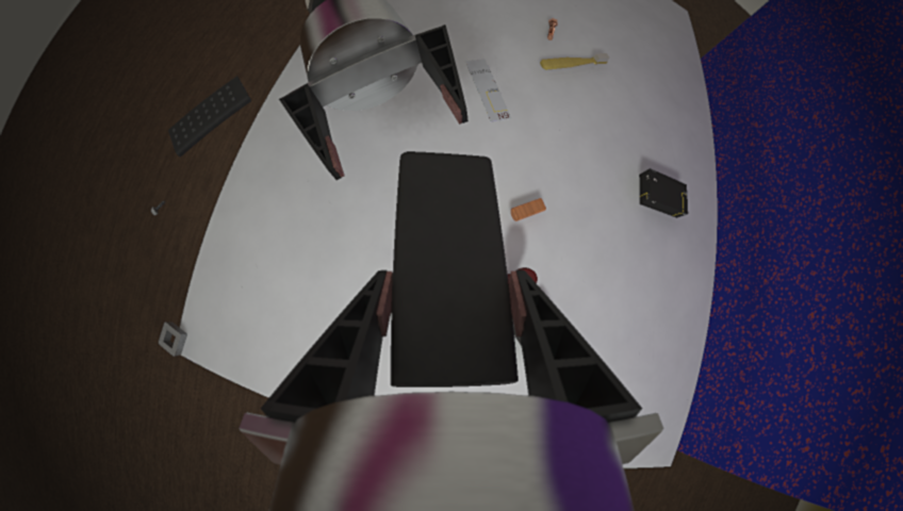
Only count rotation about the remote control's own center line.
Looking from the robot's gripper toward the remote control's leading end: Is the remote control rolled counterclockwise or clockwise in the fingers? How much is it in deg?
8° clockwise

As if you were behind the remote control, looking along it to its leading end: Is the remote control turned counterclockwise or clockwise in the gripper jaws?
Clockwise
